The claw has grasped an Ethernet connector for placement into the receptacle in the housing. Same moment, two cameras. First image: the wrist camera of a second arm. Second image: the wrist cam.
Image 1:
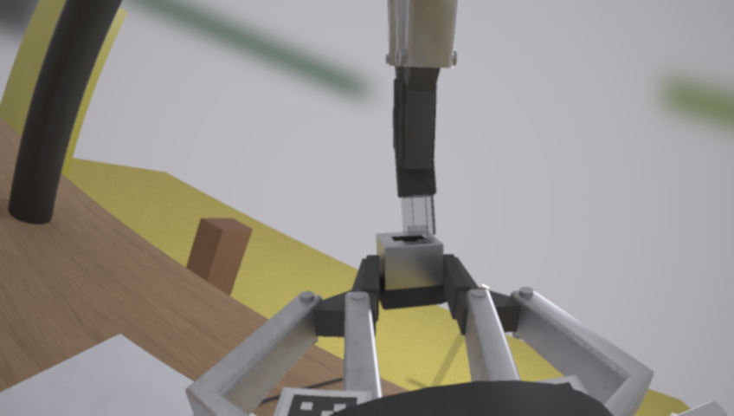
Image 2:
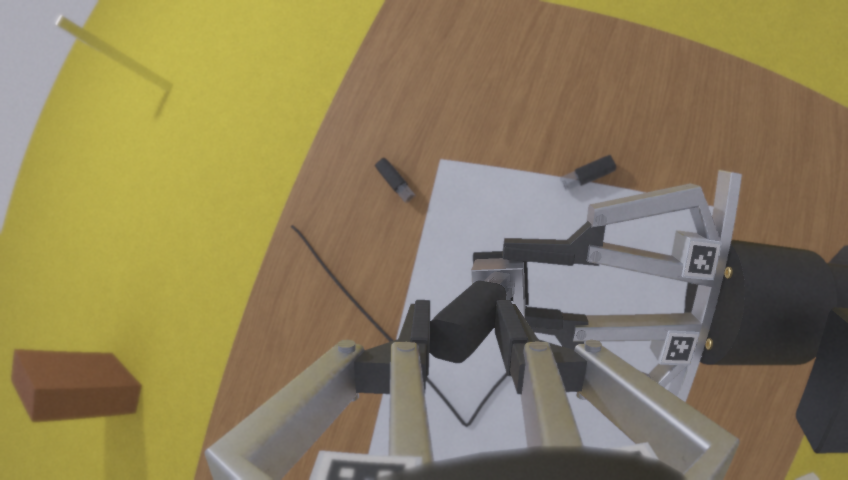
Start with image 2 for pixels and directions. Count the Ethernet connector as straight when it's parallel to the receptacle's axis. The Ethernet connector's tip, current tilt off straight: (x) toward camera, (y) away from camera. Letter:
x
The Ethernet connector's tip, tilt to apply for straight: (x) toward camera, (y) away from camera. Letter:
y
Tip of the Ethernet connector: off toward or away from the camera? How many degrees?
Toward, 3°
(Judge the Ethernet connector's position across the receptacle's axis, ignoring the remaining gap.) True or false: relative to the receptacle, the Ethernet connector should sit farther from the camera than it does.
True
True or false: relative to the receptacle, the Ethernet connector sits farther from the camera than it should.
False
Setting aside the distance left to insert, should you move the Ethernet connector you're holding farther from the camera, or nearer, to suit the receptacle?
Farther
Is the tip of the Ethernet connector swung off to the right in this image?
Yes.
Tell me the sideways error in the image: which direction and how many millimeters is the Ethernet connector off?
Right, 0.7 mm
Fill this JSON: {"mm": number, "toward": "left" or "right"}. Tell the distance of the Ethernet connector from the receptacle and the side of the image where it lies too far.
{"mm": 0.7, "toward": "right"}
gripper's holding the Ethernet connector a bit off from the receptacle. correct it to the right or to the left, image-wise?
to the left
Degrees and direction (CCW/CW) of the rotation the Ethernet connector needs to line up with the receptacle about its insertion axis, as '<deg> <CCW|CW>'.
7 CCW
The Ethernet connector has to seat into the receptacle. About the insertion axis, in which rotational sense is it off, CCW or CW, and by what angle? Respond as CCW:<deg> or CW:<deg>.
CW:7
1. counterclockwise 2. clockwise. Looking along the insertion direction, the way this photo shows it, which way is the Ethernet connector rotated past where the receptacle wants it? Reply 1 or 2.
2
